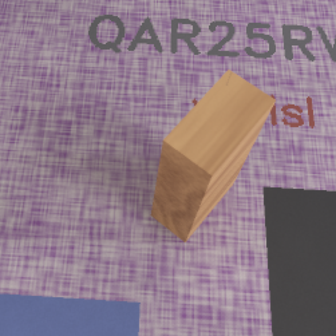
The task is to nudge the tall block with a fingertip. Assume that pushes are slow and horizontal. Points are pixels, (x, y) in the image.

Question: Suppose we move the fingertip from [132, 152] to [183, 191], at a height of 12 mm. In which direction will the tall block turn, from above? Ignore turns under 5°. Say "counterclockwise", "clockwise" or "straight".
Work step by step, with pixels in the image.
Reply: In the image, it goes mostly right.
The center of mass is at [204, 166]. Projected to the push's height, it's at [196, 187].
The push's line passes below the center of mass.
Pushing right, below the center of mass, turns it counterclockwise.
Answer: counterclockwise
